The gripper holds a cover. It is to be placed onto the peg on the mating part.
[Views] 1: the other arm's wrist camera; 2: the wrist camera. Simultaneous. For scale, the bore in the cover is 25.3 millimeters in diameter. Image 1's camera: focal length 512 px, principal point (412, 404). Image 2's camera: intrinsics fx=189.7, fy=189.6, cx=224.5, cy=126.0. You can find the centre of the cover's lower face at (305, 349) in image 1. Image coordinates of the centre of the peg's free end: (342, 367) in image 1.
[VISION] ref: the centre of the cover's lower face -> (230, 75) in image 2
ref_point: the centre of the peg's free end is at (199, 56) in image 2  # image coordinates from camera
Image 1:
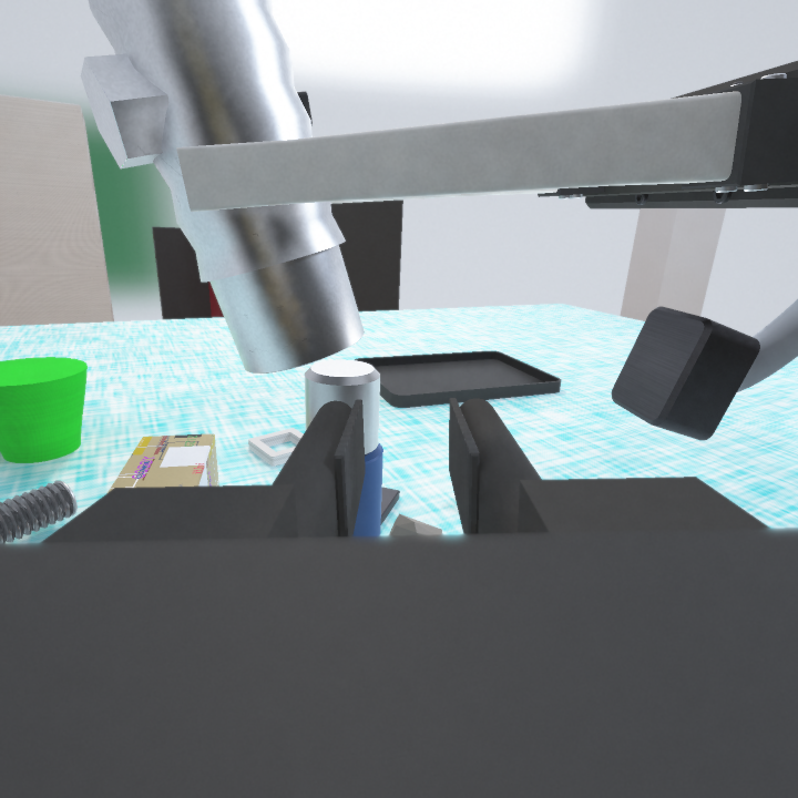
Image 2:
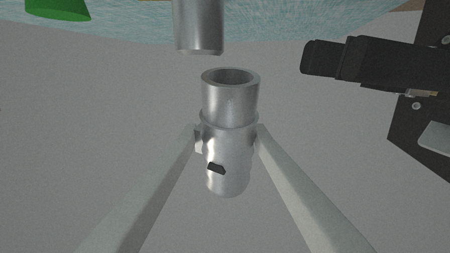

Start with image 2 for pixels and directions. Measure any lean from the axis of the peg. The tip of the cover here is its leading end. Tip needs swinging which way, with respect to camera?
Away from the camera.

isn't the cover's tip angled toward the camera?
yes

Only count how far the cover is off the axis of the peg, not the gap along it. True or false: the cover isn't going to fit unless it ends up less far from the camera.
True
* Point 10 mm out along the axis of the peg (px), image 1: (342, 336)
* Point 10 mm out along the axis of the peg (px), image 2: (200, 77)
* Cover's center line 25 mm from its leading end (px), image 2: (229, 114)
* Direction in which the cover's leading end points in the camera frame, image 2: [0.02, -0.82, -0.57]
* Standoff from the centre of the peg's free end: 10 mm
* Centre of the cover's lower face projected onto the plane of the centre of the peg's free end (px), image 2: (231, 57)
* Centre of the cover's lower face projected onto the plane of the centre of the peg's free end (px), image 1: (306, 383)

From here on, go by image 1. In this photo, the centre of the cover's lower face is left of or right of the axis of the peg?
Left
